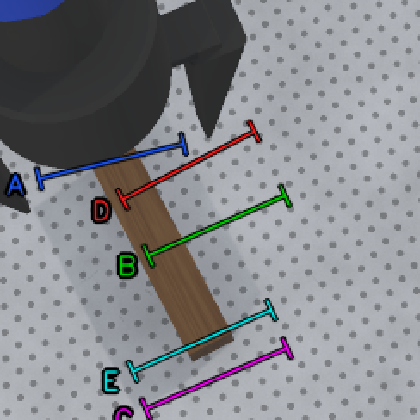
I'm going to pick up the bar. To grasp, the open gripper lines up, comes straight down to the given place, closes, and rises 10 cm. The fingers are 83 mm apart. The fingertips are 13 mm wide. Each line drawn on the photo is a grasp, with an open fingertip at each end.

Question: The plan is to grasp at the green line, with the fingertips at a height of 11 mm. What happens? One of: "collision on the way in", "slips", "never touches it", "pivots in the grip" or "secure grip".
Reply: collision on the way in
